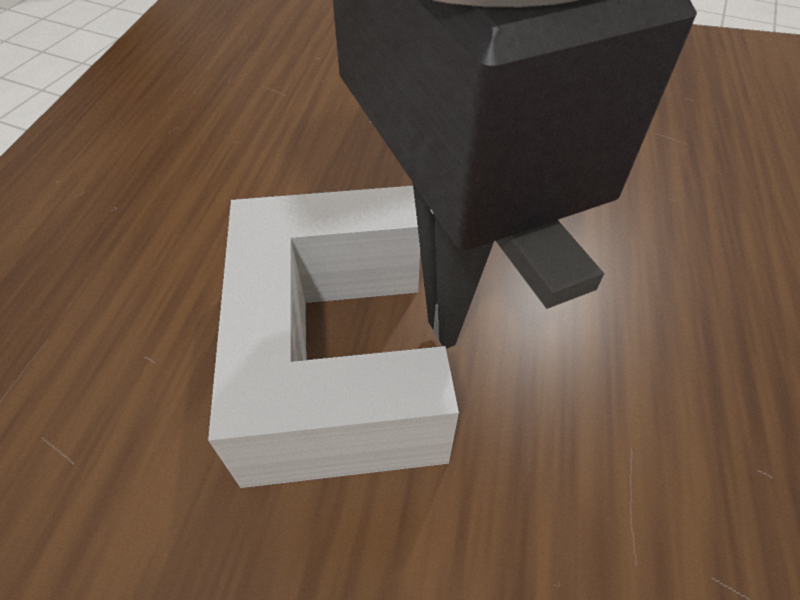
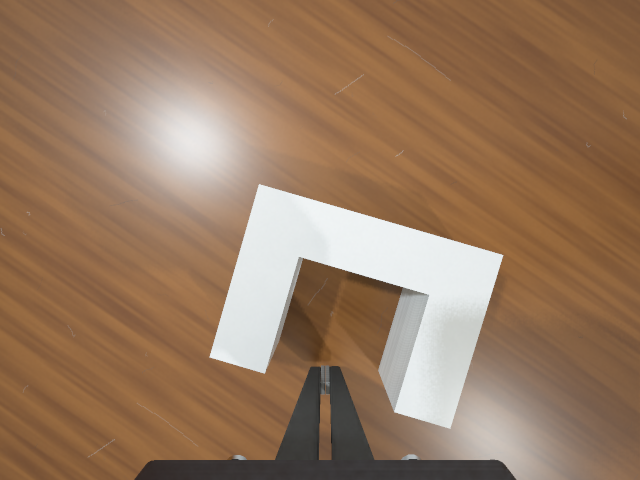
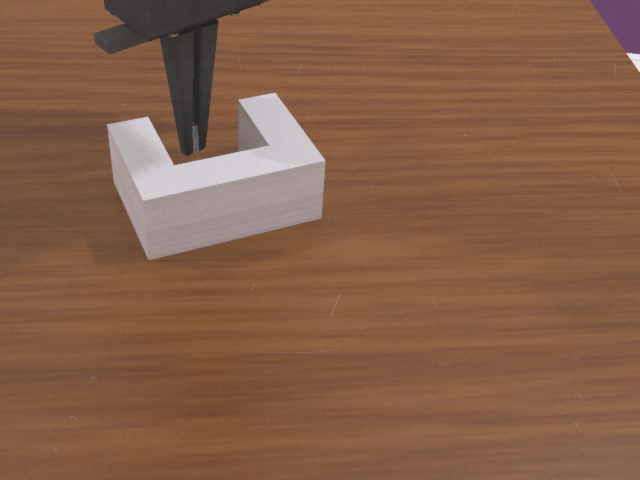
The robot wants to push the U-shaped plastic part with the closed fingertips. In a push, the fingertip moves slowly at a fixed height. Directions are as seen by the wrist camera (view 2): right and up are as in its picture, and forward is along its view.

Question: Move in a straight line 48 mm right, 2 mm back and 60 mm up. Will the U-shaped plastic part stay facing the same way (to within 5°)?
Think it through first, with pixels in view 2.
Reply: The push goes from (325, 370) to (437, 231).
In view 2, it goes mostly up.
The center of mass is at (355, 283). Projected to the push's height, it's at (352, 279).
The push's line passes right of the center of mass.
Pushing up, right of the center of mass, turns it counterclockwise.
Answer: No
